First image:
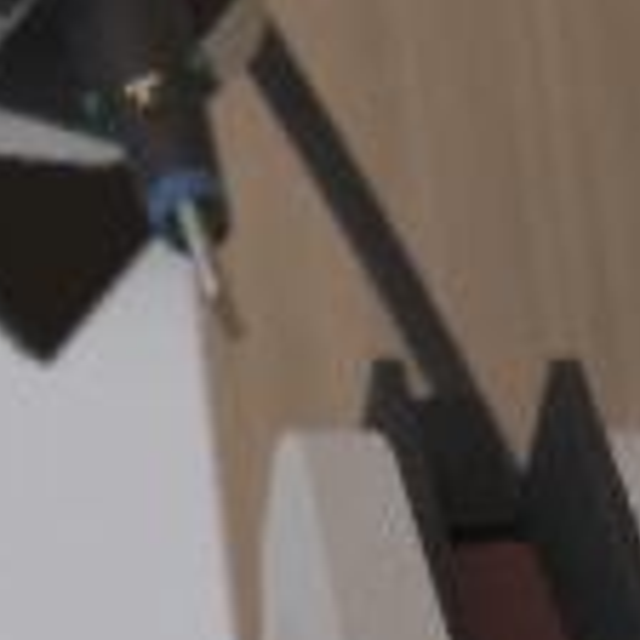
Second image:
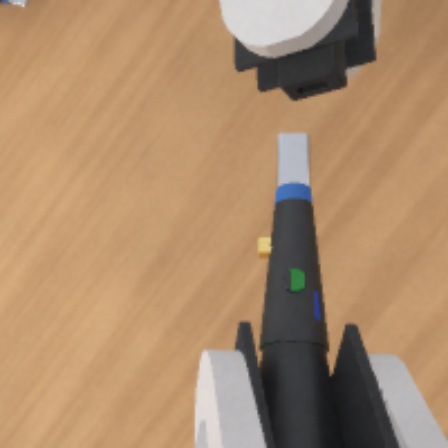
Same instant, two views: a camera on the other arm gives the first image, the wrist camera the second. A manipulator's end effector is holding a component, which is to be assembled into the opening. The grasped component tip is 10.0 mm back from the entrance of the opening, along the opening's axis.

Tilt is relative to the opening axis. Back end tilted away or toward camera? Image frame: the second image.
toward

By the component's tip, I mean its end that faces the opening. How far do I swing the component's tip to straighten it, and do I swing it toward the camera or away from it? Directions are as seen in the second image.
2°, toward the camera

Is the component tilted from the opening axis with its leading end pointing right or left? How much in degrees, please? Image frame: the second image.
1° right

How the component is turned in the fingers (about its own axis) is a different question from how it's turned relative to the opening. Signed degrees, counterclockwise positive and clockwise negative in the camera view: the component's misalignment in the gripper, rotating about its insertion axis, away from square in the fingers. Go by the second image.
11°

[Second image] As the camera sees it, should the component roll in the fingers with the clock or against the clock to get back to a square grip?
with the clock

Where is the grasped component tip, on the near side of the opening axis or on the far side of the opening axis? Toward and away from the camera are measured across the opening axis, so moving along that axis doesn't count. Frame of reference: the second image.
near side

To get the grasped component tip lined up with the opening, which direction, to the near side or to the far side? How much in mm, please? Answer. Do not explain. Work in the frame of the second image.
6.2 mm to the far side

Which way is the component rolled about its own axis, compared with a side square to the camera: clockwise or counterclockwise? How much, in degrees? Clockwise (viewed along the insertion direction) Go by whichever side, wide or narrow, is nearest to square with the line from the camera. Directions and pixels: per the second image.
Can't tell exactly from this view: probably between 18° clockwise and 15° counterclockwise. I'd look again from closer, or from another side.

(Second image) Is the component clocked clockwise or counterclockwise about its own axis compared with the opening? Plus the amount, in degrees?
24° clockwise
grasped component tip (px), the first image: [226, 317]
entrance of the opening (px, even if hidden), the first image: [407, 453]
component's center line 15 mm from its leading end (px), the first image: [168, 142]
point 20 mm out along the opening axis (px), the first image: [319, 195]
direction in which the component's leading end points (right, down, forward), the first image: [0.12, 0.63, -0.77]
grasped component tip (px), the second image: [293, 135]
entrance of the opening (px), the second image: [312, 87]
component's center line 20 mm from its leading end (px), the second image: [293, 288]
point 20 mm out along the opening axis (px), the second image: [317, 228]
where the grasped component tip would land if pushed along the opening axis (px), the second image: [291, 64]
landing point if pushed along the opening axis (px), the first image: [263, 457]
